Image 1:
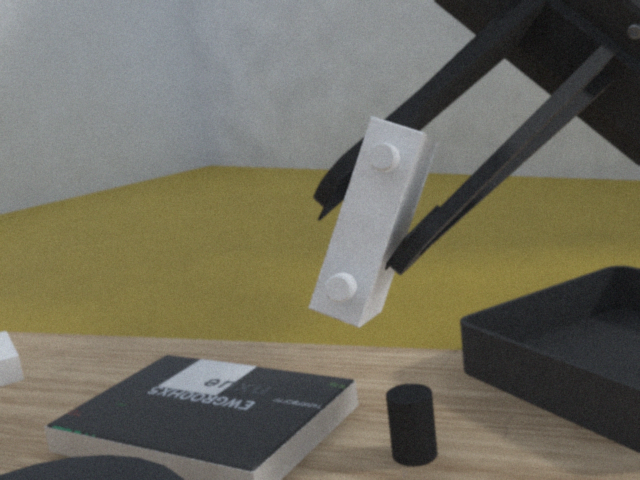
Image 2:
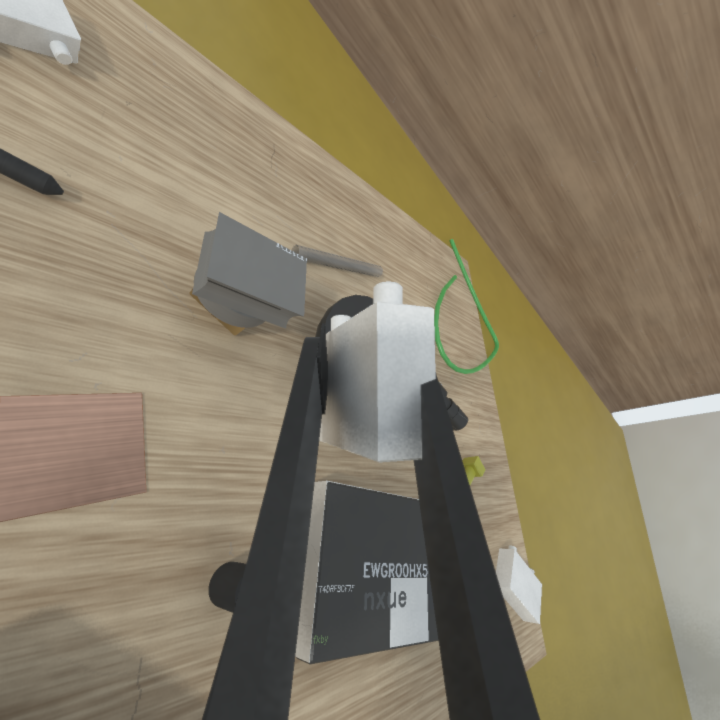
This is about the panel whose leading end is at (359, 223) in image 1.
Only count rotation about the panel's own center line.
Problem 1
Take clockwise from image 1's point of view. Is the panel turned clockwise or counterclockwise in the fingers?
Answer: Counterclockwise
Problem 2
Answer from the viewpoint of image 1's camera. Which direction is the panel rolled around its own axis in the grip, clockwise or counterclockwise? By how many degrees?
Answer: 22° counterclockwise
